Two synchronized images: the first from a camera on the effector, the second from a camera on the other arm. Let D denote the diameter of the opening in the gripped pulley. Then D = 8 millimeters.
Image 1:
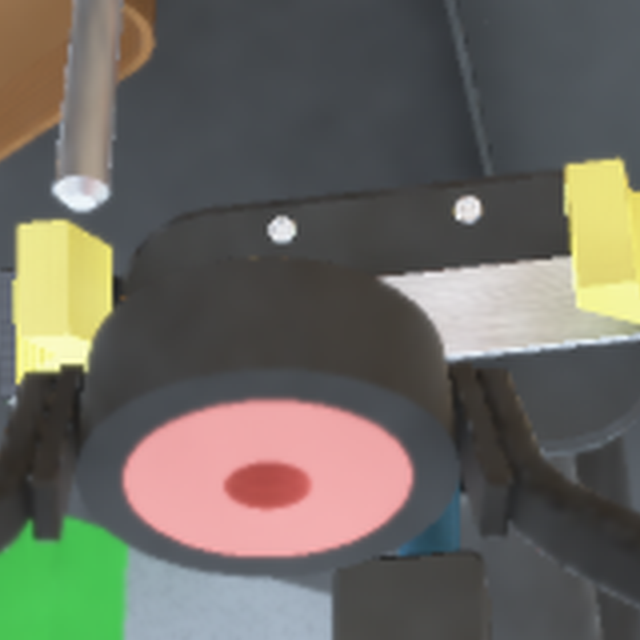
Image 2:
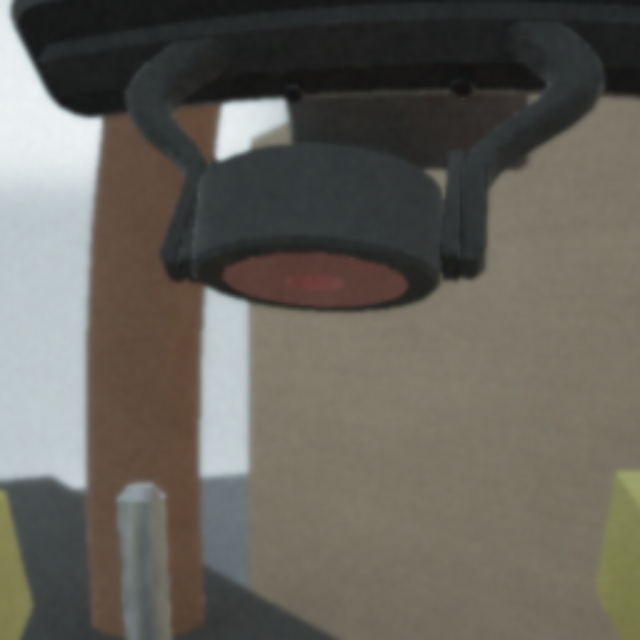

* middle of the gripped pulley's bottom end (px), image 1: (266, 372)
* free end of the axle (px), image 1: (80, 202)
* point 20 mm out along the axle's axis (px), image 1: (68, 356)
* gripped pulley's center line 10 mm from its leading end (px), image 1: (267, 456)
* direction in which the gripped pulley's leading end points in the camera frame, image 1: [0.00, -0.63, 0.78]
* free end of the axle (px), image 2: (141, 485)
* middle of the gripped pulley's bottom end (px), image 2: (315, 282)
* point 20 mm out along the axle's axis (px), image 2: (138, 336)
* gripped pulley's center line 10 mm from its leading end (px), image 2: (319, 216)
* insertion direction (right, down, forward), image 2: [-0.01, 0.98, 0.21]
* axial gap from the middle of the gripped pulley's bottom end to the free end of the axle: 27.4 mm
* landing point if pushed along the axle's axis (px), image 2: (314, 477)
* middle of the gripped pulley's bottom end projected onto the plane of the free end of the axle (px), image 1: (263, 142)

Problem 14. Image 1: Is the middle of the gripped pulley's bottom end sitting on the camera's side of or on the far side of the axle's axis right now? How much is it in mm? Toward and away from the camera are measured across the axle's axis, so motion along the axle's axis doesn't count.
13.7 mm to the camera's side

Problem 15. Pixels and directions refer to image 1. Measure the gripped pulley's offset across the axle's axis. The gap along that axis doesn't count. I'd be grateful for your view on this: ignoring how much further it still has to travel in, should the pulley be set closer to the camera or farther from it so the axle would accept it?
farther

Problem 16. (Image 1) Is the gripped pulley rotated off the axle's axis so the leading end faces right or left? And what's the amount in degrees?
1° right

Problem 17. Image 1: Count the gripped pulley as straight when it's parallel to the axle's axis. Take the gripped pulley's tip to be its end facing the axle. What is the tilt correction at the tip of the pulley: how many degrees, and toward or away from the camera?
13° toward the camera

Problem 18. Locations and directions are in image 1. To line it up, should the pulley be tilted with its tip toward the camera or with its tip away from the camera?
Tilt it 13° with its tip toward the camera.

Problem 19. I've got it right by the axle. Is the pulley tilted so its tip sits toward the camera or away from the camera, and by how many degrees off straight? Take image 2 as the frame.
Tip toward the camera, 12°

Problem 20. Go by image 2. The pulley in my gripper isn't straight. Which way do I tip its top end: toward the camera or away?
Toward the camera.
